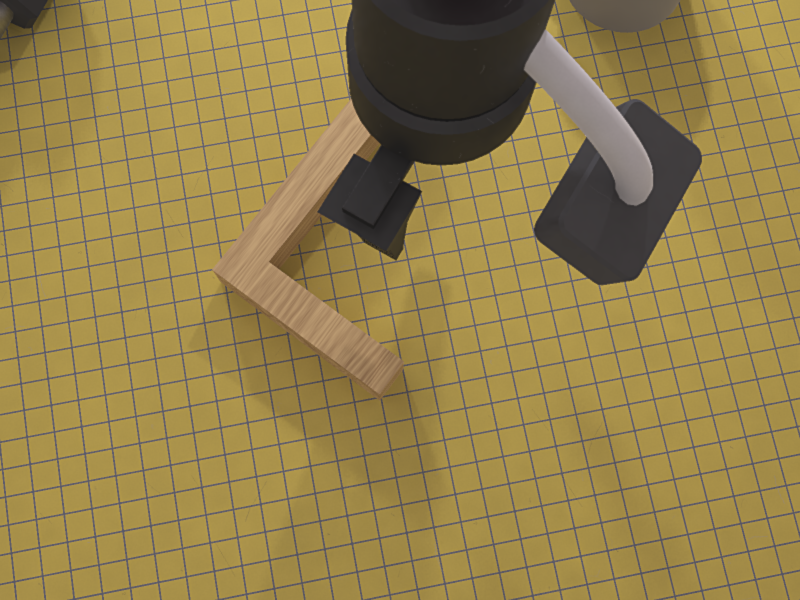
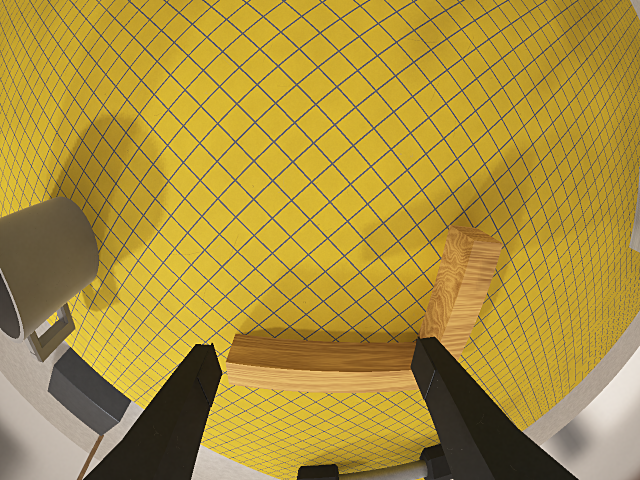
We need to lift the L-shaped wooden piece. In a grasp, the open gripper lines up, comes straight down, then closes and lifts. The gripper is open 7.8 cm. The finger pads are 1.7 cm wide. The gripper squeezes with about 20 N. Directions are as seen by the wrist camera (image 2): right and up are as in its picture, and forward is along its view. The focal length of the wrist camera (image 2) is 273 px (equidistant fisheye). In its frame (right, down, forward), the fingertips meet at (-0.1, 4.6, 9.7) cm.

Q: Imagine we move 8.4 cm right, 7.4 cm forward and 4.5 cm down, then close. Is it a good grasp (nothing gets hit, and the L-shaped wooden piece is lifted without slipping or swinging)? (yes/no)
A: no

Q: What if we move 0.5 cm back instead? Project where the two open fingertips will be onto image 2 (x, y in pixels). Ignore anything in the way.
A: (213, 364) and (418, 357)

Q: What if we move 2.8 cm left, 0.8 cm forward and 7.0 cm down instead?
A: (193, 455) and (338, 464)

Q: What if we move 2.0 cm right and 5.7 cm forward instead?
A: (284, 320) and (414, 313)

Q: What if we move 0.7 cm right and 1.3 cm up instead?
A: (232, 330) and (433, 321)
